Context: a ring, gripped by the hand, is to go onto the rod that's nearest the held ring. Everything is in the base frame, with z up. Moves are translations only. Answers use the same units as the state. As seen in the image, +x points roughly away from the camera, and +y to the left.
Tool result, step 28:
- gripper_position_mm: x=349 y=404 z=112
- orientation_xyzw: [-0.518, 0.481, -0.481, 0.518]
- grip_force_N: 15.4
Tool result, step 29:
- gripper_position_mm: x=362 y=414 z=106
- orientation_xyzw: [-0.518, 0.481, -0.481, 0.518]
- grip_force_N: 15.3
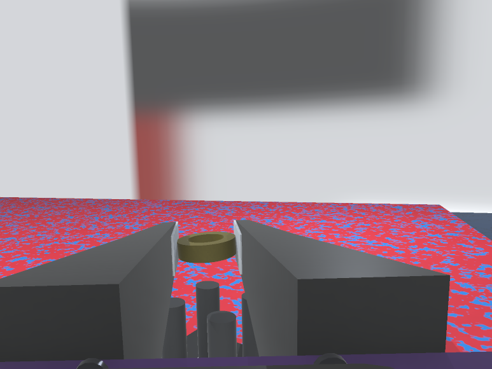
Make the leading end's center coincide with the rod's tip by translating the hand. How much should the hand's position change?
x=0 y=-5 z=-28
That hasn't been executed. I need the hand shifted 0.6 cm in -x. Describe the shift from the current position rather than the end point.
x=-6 y=0 z=0
